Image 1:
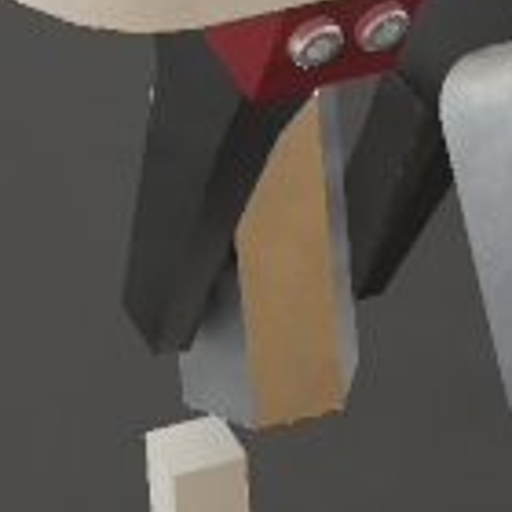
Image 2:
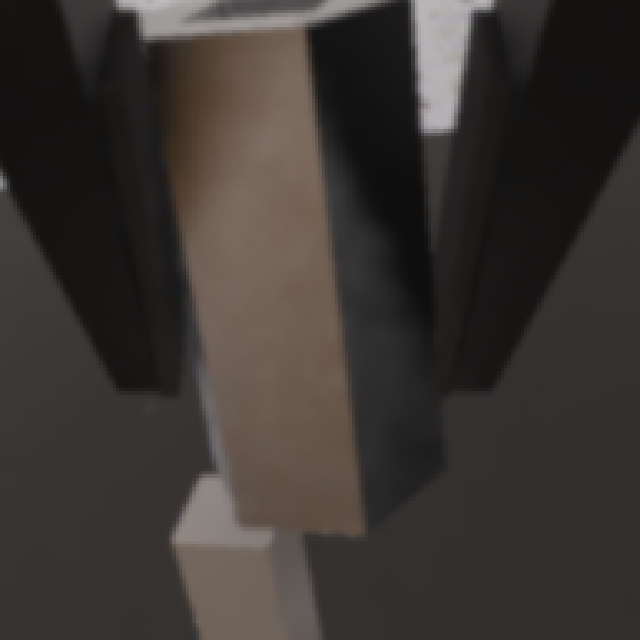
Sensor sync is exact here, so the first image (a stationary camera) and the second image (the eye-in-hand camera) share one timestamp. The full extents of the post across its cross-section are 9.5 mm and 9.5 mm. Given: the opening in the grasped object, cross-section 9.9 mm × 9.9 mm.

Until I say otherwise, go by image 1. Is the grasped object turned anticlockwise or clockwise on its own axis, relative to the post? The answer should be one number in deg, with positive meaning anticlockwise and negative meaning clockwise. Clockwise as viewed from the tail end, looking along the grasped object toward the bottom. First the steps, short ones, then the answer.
Across its bottom, its midline runs from (189, 405) to (353, 363)
Matched to the post, that would run from (190, 405) to (352, 363)
So it's rolled about 1° clockwise
Final answer: -1
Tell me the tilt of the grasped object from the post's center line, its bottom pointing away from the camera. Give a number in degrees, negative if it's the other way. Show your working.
Bottom at (271, 384)
20 mm back along its center line: (257, 233)
If it were straight, that would be at (263, 239)
The difference has a component of 7.8 px further from the camera
At about 4.76 px/mm, that's 7.8 / 4.76 = 1.6 mm
Its tail end leans asin(1.6 / 20) = 5° that way, so its bottom points nearer to the camera
Final answer: -5
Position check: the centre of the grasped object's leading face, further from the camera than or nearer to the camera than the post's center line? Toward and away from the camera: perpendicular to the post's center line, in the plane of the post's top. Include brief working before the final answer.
Image 1: bottom at (271, 384), post at (195, 444)
Image 2: bottom at (327, 467), post at (233, 510)
Let g be the gap along the axis, d the offset away from image 1's camera, and s the offset to the right in image 1
s ≈ 9.4 mm
In image 1 it looks 6.4 mm out along the axis: 0.81 g + 0.58 d - 0.01 s = 6.4
In image 2 it looks 9.1 mm across the axis (right is positive): 0.69 d + 0.72 s = 9.1
Solving: g = 5.6 mm, d = 3.4 mm
Final answer: Further
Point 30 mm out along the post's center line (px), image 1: (179, 228)
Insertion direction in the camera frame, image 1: [0.08, 0.81, 0.59]
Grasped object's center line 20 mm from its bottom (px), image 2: (299, 263)
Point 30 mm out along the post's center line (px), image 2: (164, 227)
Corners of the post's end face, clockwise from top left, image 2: (201, 475), (292, 478), (268, 548), (170, 543)
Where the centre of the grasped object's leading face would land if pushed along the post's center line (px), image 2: (335, 513)
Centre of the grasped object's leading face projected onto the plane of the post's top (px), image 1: (274, 422)
